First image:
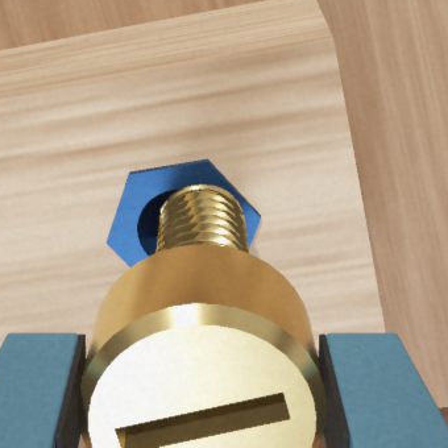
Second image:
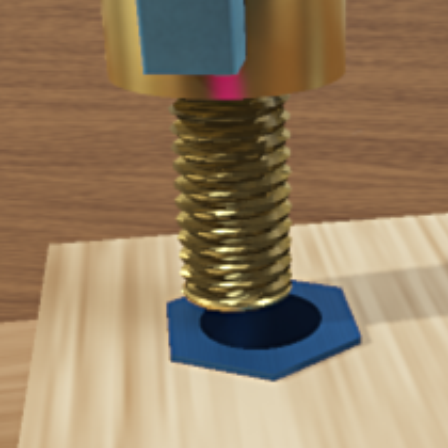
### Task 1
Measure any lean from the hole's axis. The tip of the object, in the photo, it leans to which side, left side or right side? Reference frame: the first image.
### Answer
left
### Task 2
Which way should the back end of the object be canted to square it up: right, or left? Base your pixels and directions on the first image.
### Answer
It should be canted left.
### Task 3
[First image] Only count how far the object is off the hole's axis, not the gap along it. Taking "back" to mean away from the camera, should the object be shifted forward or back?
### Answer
back
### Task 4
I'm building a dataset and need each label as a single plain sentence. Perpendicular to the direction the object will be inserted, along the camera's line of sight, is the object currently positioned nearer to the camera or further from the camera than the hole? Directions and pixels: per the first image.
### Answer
It is positioned nearer to the camera.
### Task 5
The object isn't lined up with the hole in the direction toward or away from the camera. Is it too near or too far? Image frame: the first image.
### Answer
Too near
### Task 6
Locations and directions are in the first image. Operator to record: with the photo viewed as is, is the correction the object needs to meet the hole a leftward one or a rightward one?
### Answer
Leftward
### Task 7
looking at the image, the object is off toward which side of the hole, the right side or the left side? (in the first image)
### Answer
the right side
